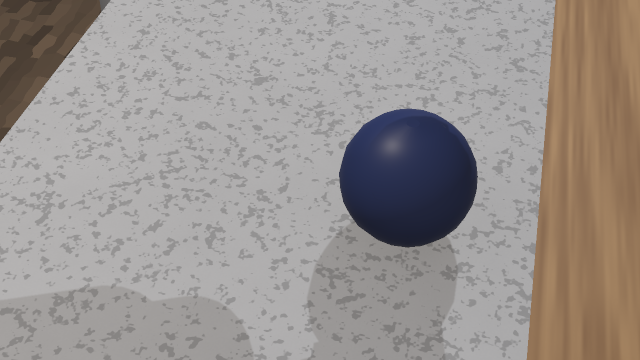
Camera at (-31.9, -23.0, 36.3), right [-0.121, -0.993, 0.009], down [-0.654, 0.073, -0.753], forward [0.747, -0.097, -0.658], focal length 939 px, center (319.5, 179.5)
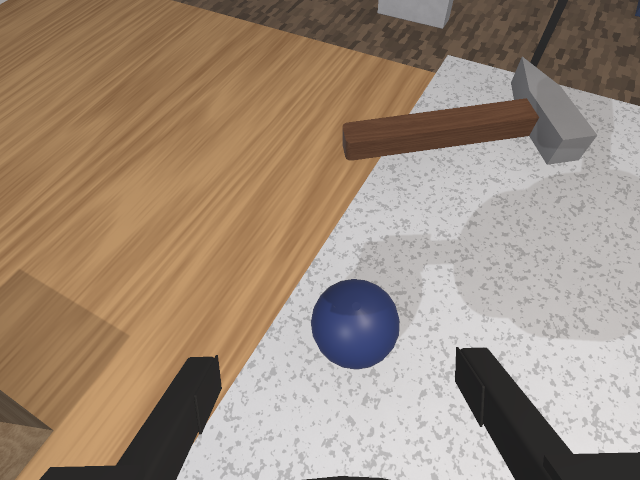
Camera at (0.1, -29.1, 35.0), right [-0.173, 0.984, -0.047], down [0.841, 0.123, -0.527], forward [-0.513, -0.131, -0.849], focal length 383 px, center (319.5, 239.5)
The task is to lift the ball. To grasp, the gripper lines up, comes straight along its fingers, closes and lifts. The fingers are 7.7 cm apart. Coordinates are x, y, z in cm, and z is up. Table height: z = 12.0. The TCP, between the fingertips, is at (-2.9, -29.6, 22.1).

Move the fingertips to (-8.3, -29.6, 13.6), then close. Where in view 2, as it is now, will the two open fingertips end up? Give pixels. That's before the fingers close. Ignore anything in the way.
(287, 313) and (418, 308)

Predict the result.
It's held firmly, and lifts cleanly.
